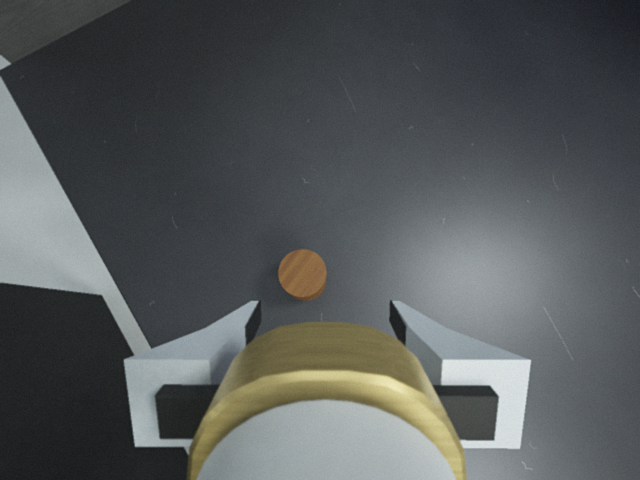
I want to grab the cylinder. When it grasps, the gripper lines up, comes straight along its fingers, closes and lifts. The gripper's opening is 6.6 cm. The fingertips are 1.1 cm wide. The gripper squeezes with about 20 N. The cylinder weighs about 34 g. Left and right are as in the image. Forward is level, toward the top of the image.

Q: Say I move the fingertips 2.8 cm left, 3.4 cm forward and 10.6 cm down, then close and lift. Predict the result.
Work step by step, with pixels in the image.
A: Open fingertips: [254, 275] and [331, 274]
Their height above the table: 3.0 cm
Way in: clear.
The fingers overlap it by 2.3 cm from their tips.
Width at the pads: 3.8 cm
Once gripped, the pads press on it head-on.
Weight: about 34 g
Center of mass: [304, 276]
The pads can hold that.
Answer: It's held firmly, and lifts cleanly.

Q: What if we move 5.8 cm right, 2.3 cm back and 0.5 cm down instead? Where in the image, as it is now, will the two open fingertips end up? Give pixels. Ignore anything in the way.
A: [373, 357] and [503, 357]

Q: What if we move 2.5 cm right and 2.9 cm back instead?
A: [308, 370] and [443, 370]

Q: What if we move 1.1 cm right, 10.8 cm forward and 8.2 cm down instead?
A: [298, 183] and [376, 183]

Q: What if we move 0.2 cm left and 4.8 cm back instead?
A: [253, 414] and [391, 414]

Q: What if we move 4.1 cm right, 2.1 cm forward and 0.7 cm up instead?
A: [340, 268] and [471, 267]

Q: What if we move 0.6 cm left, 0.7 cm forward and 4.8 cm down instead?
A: [266, 302] and [365, 302]

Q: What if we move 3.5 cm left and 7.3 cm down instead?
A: [233, 314] and [322, 314]

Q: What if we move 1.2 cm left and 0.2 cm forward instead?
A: [237, 306] and [365, 305]
